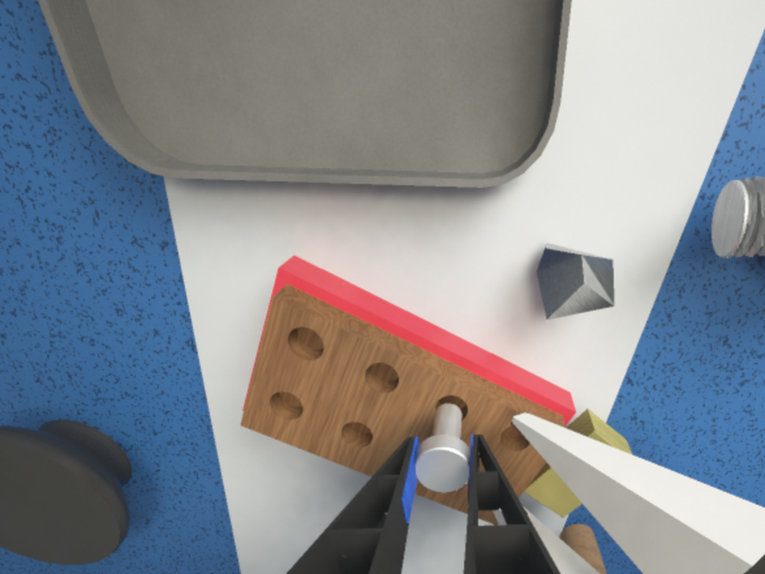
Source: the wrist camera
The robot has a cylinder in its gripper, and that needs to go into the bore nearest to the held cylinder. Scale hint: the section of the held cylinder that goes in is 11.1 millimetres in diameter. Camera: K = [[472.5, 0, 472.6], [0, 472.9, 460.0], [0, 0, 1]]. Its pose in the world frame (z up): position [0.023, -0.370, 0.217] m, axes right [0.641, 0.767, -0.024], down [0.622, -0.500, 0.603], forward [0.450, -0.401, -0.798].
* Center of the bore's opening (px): [451, 409]
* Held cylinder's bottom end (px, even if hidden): [448, 414]
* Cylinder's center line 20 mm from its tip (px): [445, 440]
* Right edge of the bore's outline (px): [467, 411]
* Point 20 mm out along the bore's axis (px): [448, 434]
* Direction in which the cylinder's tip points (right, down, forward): [0.02, -0.60, 0.80]
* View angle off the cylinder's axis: 32°
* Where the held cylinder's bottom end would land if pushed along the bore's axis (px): [450, 404]
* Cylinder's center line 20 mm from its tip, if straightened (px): [445, 440]
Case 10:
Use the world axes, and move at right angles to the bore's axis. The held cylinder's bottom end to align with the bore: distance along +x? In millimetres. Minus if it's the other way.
2.3
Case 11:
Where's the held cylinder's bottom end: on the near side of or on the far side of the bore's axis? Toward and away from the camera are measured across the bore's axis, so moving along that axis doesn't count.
Near side
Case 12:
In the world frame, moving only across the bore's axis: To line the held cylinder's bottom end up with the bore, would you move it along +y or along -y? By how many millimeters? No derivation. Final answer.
1.1 mm -y
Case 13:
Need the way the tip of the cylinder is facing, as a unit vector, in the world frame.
[-0.01, -0.01, -1.00]
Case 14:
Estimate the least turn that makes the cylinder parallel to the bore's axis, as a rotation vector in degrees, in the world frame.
[0, 0, 0]
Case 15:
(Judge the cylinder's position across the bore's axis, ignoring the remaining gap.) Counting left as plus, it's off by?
0.9 mm
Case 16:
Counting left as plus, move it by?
-0.9 mm
